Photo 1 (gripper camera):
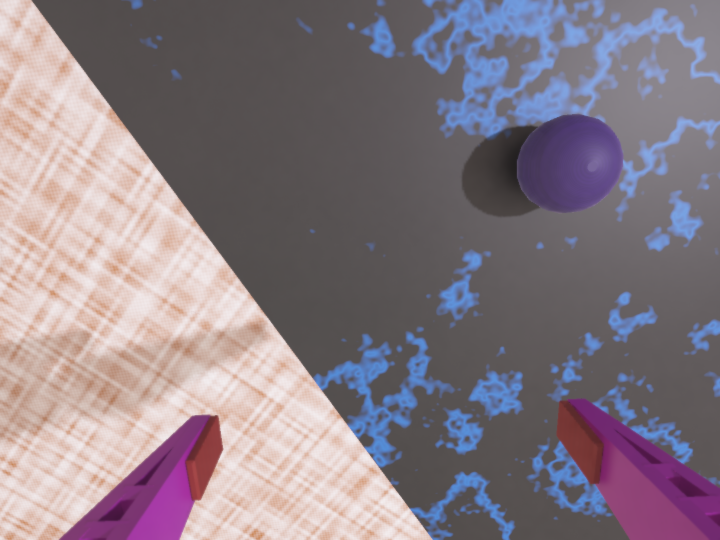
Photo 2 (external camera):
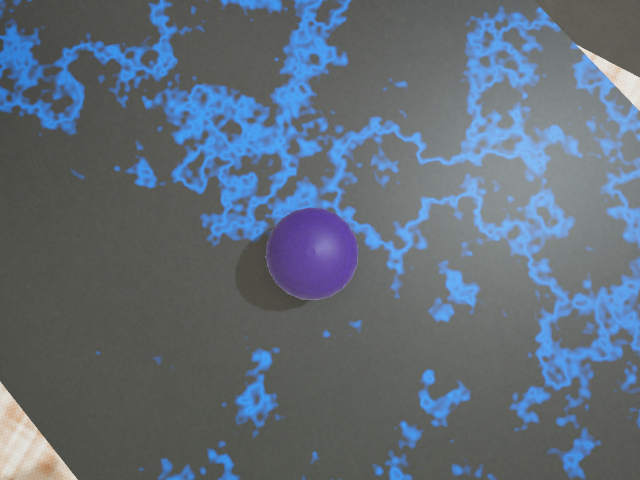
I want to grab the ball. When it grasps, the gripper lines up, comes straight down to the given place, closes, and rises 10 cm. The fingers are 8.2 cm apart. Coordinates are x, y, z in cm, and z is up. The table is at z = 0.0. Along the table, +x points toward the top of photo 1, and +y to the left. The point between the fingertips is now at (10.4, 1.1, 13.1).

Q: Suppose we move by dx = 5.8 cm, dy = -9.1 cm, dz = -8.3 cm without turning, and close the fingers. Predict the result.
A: The fingers miss it, and close on air.
